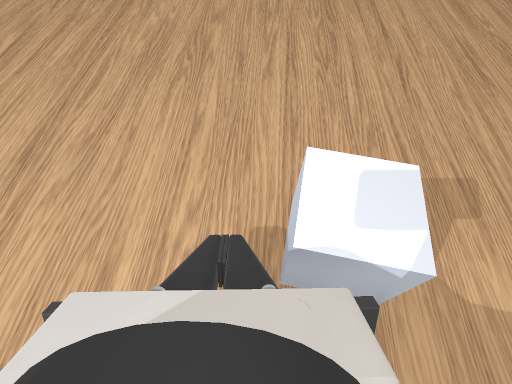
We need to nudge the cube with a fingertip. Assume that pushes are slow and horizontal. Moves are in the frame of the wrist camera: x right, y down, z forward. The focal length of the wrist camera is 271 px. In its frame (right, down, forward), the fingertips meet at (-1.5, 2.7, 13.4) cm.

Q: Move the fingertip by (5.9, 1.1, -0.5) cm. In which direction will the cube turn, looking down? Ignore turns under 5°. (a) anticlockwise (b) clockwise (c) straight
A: a
